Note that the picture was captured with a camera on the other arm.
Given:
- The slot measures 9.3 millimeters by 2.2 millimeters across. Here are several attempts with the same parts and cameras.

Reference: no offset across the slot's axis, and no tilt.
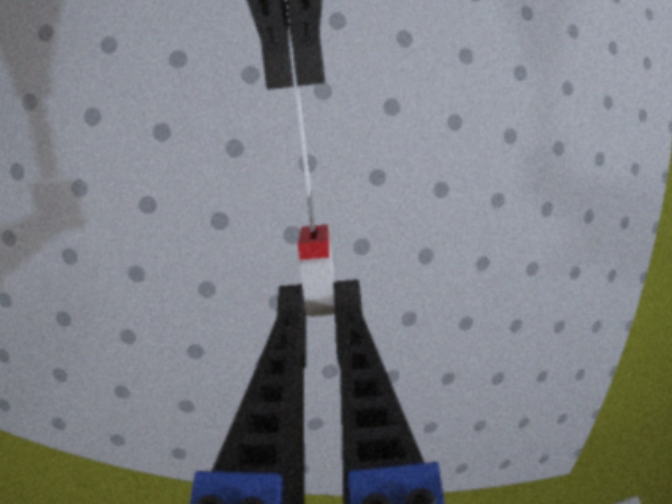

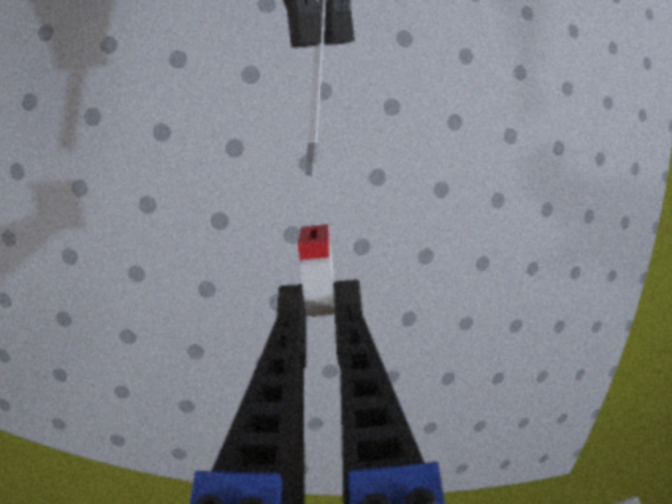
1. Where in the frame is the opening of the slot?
[313, 233]
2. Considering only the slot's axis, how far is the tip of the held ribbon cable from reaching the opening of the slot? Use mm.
15.1 mm

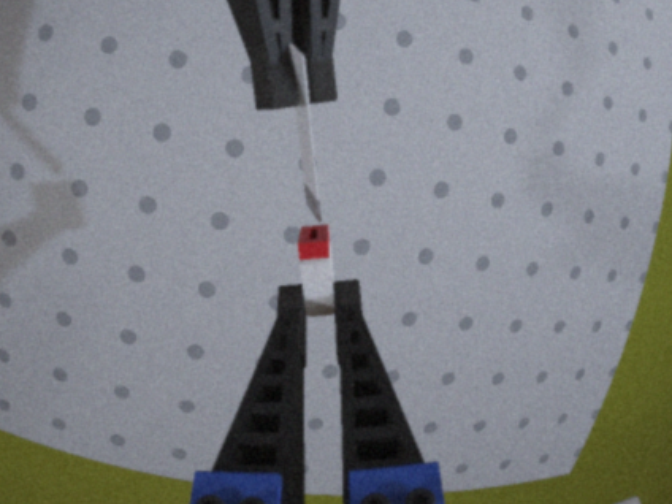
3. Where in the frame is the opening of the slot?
[313, 233]
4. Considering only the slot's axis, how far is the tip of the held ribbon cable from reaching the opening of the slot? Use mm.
4.7 mm

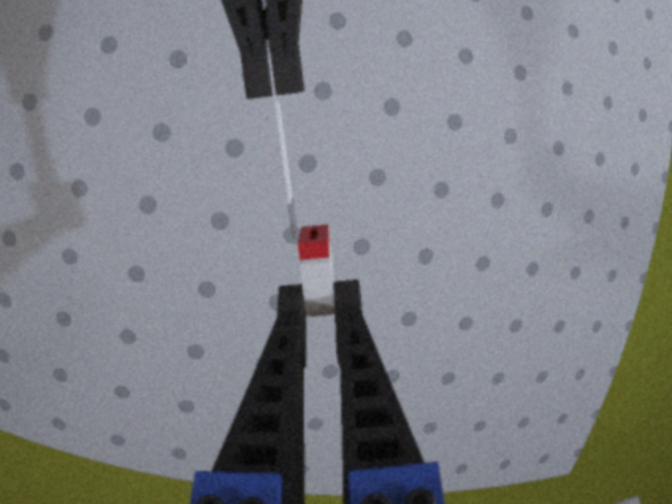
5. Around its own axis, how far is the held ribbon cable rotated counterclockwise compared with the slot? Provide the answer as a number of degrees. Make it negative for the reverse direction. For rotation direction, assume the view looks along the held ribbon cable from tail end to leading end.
0
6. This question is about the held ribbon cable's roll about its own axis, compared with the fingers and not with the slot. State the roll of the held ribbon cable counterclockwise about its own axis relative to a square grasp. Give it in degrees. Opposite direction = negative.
0
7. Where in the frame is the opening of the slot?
[313, 233]
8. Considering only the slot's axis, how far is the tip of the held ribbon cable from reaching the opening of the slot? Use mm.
0.2 mm

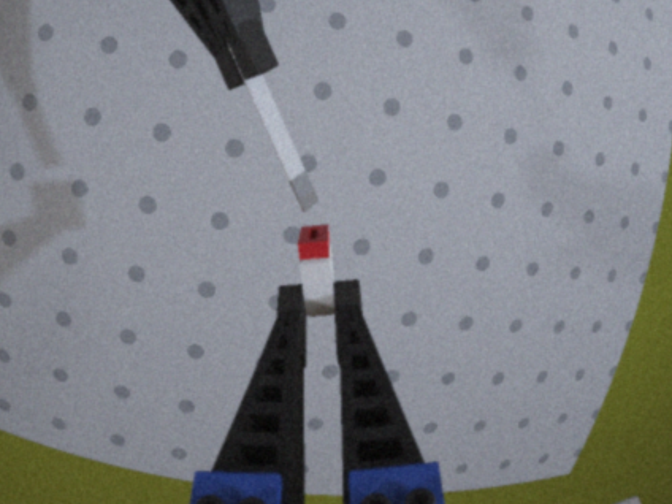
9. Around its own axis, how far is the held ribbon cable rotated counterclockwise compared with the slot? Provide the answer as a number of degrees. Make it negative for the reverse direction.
-29
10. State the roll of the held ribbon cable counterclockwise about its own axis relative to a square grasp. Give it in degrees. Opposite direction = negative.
16
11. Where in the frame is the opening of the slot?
[313, 233]
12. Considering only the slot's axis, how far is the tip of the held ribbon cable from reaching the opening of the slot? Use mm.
7.6 mm

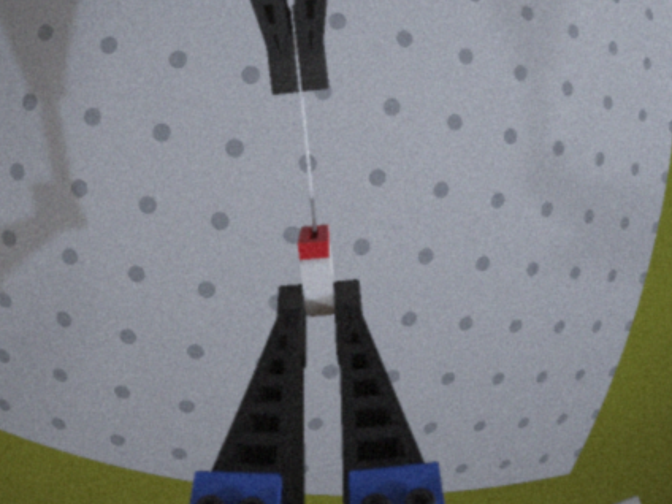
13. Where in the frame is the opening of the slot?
[313, 233]
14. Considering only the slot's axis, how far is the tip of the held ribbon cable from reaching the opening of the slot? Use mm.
0.2 mm

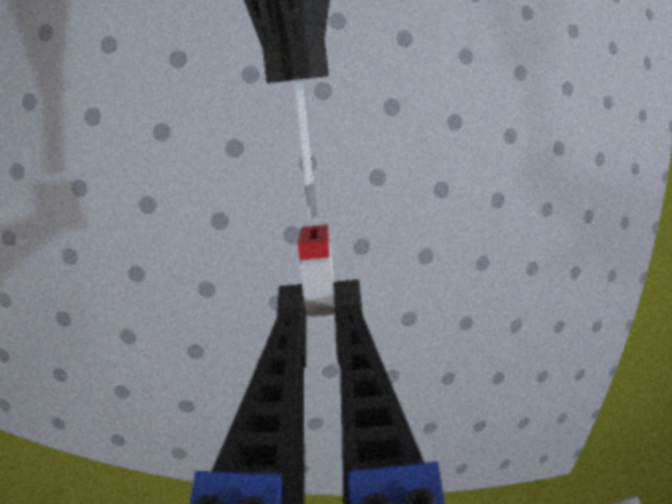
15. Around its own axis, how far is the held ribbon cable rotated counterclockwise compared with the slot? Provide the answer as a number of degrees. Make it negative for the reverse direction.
-10
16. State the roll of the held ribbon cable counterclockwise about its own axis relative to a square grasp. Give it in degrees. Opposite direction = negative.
28
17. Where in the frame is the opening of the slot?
[313, 233]
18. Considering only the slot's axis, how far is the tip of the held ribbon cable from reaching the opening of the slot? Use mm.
4.2 mm
